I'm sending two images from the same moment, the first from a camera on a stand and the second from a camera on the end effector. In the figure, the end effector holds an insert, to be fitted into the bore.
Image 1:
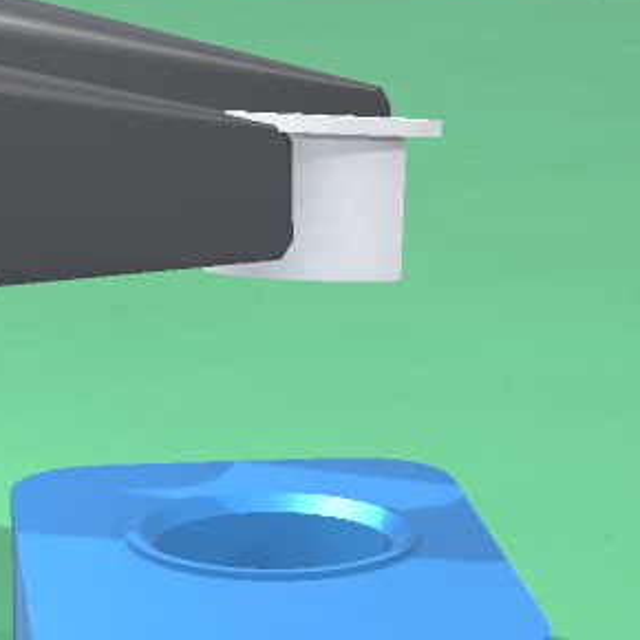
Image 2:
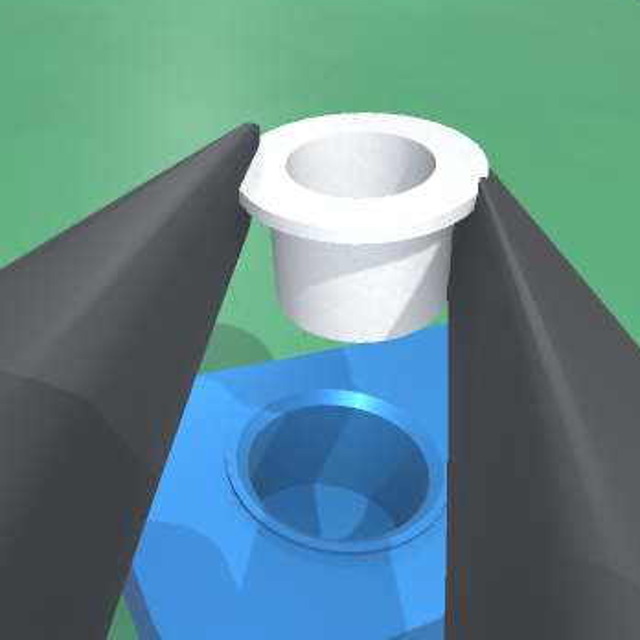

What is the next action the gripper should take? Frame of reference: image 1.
Tilt the insert's top 3 degrees left and 9 degrees to the near side, pivoting on its lower end. Move the insert 4.0 mm left. Then guide it straight in.
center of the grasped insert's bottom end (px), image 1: (301, 274)
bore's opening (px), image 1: (272, 529)
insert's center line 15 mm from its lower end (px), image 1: (306, 155)
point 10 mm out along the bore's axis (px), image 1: (271, 453)
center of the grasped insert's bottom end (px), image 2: (362, 287)
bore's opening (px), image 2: (341, 459)
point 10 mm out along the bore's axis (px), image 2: (349, 419)
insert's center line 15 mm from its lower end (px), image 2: (361, 195)
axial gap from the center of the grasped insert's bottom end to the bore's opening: 33.1 mm
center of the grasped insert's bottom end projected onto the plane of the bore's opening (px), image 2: (332, 442)
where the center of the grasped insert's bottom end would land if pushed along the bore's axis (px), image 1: (304, 529)
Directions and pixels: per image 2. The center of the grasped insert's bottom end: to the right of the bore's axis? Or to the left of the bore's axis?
left
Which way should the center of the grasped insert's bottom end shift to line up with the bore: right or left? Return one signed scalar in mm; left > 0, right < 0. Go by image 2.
-1.9
